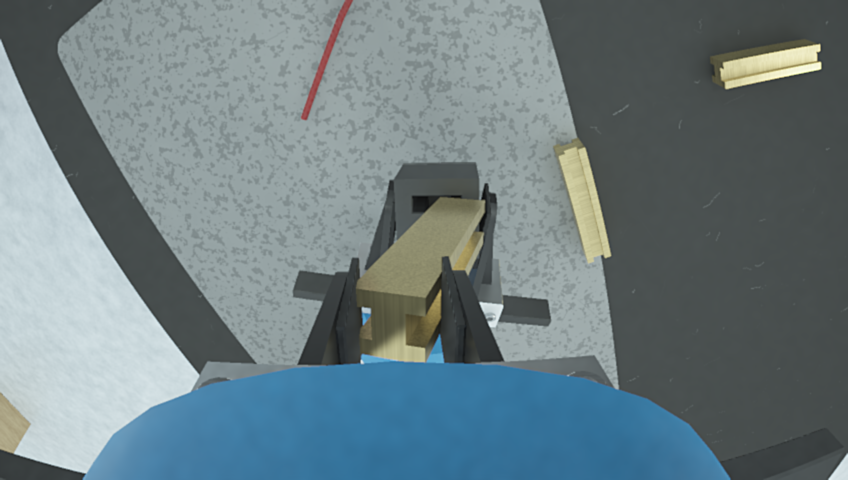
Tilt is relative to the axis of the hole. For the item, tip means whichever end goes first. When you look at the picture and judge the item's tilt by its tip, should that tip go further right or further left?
The tip should go further left.

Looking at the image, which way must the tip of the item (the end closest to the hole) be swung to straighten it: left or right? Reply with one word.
left

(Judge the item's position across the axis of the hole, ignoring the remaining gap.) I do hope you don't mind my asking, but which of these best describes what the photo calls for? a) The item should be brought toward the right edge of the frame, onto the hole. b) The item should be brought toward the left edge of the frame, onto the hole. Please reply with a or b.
b

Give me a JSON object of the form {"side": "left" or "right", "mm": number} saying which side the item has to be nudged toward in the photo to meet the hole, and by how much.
{"side": "left", "mm": 9.2}

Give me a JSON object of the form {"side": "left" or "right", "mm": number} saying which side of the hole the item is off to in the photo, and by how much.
{"side": "right", "mm": 9.2}

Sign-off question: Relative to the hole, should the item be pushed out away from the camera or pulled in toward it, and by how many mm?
Out away from the camera, 1.6 mm

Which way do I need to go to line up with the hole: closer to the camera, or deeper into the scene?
Deeper into the scene.

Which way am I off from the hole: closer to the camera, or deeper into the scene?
Closer to the camera.
